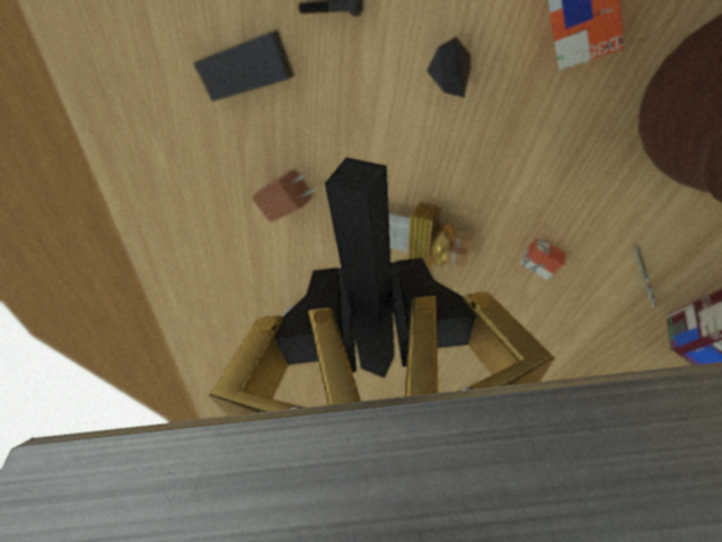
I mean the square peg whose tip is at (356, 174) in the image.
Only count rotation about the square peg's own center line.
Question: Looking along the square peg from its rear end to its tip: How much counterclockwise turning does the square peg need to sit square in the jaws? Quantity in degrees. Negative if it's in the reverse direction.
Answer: -30

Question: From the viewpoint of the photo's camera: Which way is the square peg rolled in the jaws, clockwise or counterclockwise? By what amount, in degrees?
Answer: 30 degrees clockwise

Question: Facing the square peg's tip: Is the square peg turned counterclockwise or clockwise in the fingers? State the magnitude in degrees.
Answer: 30 degrees clockwise

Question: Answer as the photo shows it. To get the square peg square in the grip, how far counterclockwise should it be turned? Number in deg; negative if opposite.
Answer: 30
